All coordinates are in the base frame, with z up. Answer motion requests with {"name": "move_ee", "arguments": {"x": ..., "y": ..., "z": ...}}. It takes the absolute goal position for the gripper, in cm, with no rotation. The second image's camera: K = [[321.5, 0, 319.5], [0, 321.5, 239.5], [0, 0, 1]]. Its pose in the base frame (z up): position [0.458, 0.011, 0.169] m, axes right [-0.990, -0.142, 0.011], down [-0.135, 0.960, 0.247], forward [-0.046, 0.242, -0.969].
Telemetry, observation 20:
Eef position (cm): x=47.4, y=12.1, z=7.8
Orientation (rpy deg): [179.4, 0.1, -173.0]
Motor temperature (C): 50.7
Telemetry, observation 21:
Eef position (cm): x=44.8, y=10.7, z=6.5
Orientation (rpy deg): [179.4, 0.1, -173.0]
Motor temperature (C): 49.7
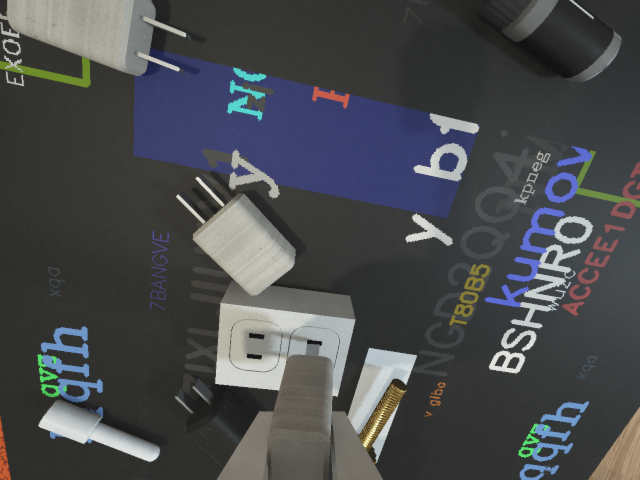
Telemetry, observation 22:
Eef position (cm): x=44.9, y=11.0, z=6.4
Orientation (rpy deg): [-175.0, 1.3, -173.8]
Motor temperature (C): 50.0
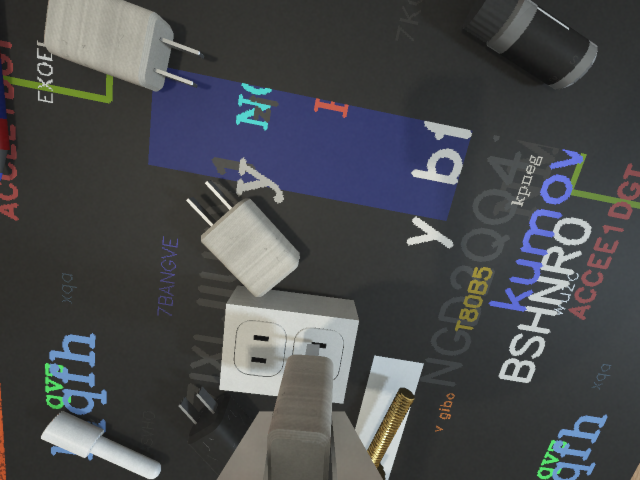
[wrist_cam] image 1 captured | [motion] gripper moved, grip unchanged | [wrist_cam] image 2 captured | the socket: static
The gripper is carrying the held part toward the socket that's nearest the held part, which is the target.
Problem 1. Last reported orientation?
[-175.0, 1.3, -173.8]

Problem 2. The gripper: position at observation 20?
x=47.4, y=12.1, z=7.8
